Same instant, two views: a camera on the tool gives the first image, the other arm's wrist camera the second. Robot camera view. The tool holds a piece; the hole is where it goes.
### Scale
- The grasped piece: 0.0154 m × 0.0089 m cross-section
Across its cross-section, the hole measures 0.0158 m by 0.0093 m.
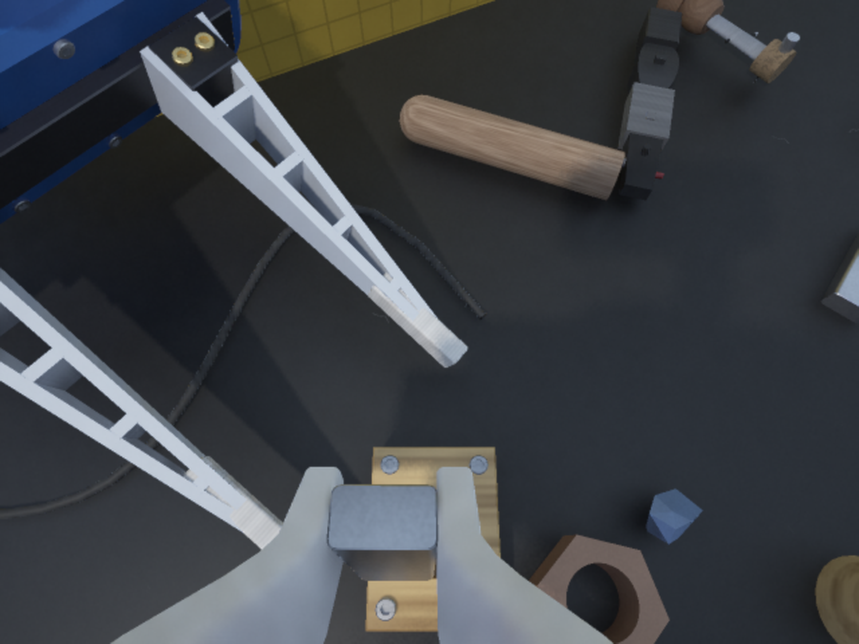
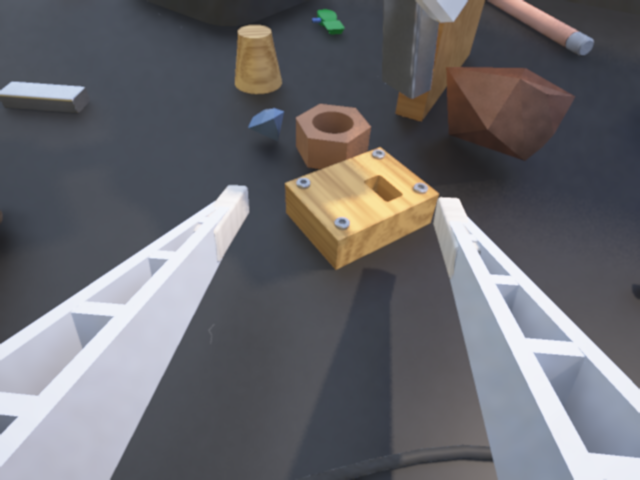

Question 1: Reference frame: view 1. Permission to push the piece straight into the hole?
Not yet. Tilt the piece's back end 8° toward the bottom of the picture, pivoting on its tip. Shift the piece 4 mm right and 2 mm toward the bottom of the picture. Then slide it straight in.
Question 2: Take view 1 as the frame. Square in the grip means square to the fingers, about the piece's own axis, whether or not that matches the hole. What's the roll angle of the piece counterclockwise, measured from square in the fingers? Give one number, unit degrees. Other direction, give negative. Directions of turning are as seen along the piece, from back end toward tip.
0
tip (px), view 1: (397, 557)
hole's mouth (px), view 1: (418, 560)
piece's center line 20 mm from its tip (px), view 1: (392, 541)
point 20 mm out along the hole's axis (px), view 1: (416, 562)
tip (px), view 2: (405, 84)
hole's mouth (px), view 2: (383, 187)
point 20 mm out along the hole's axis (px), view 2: (390, 146)
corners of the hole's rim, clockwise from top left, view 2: (362, 181), (379, 174), (404, 194), (386, 202)
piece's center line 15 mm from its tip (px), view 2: (409, 38)
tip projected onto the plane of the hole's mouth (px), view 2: (385, 194)
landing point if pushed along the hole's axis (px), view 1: (406, 554)
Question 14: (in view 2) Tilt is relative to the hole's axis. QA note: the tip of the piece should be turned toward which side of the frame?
Left
